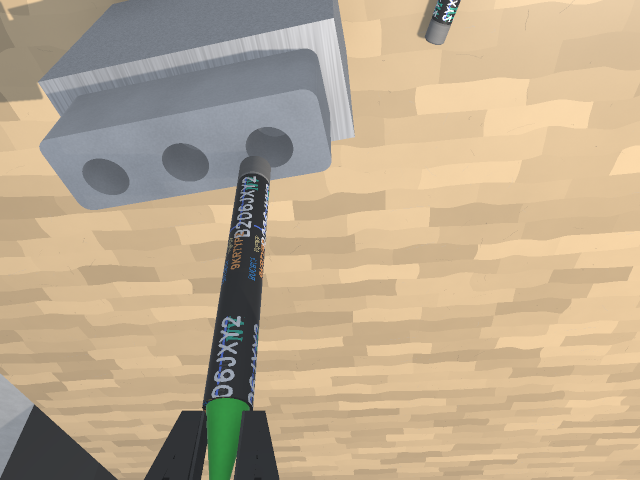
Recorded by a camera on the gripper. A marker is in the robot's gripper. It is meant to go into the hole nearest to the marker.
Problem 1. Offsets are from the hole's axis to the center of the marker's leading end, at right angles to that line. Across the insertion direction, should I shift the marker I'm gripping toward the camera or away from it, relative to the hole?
I should shift it toward the camera.
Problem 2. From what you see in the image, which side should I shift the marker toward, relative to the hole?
The right
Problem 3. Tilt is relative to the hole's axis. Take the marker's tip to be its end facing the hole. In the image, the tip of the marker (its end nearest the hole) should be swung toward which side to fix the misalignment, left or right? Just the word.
right
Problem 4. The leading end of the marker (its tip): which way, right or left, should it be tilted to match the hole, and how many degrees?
Right, 1.8°
